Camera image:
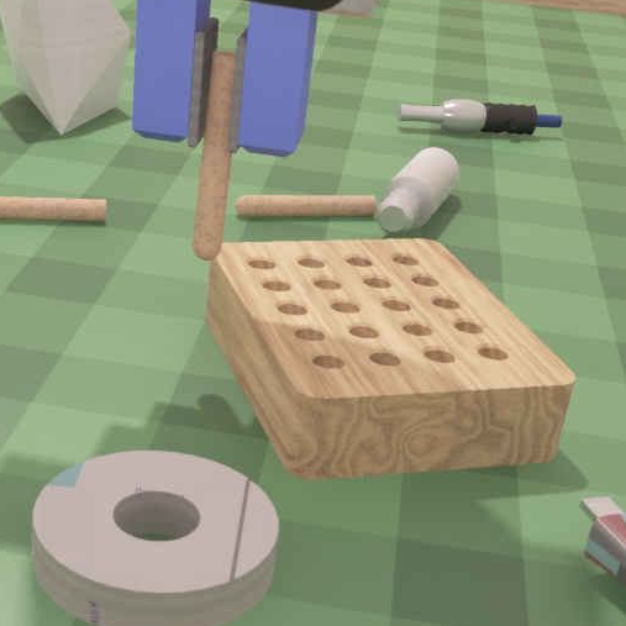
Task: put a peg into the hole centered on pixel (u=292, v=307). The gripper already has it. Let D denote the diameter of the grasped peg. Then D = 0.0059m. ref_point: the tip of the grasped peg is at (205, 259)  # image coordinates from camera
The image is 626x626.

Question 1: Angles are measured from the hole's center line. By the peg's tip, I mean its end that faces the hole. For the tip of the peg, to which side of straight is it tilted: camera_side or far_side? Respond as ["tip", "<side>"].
["tip", "camera_side"]

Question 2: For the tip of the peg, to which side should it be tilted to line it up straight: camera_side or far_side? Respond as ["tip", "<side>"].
["tip", "far_side"]

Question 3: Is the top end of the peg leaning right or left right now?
Right

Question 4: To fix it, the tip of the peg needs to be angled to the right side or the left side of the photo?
It needs to be angled to the right side.
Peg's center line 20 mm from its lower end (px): (216, 162)
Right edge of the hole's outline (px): (307, 309)
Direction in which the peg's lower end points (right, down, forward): [-0.12, 0.89, 0.44]
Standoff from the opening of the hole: 0.76 cm
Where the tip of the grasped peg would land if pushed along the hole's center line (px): (202, 293)
